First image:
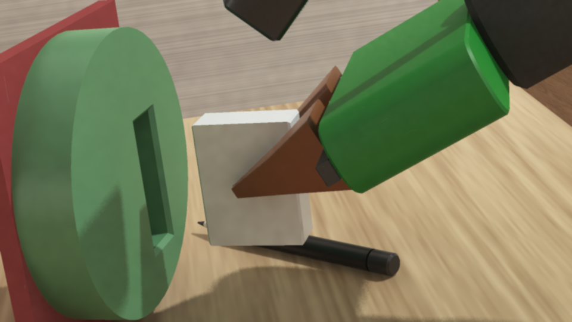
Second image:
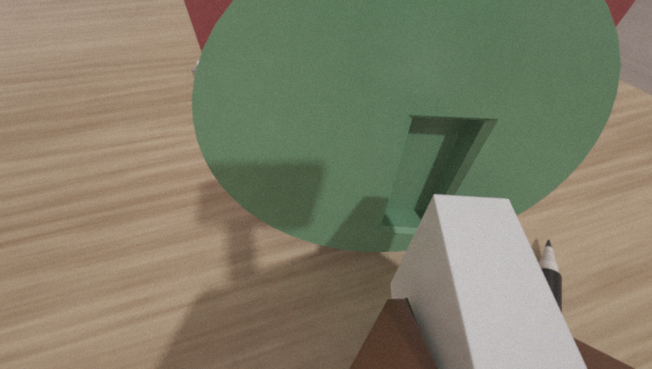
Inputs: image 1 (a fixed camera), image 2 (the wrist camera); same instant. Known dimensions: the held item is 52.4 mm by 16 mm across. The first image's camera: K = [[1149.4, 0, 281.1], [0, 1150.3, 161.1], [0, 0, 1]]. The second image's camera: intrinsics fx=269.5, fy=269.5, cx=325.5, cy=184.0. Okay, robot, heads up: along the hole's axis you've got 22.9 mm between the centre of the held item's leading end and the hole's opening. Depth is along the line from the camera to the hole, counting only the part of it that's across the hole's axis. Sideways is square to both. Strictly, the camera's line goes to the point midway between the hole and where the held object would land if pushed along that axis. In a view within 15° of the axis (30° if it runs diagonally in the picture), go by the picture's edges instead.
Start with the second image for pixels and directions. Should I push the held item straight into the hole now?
Yes. It's lined up and straight, so guide it straight in.
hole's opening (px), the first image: (154,180)
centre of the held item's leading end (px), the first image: (205,179)
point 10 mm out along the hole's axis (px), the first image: (176,179)
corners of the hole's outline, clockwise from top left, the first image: (135,124), (152,109), (172,232), (156,251)
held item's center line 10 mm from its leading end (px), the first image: (228,179)
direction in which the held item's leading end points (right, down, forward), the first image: [-0.96, 0.03, 0.28]
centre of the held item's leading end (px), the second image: (433,249)
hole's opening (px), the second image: (422,189)
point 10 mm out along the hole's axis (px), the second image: (427,212)
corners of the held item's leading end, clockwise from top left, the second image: (435,194), (500,198), (432,283), (393,280)
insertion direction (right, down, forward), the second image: [0.08, -0.76, 0.65]
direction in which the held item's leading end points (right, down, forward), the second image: [0.08, -0.75, 0.65]
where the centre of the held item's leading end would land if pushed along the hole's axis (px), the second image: (421,189)
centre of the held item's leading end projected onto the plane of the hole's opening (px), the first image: (154,181)
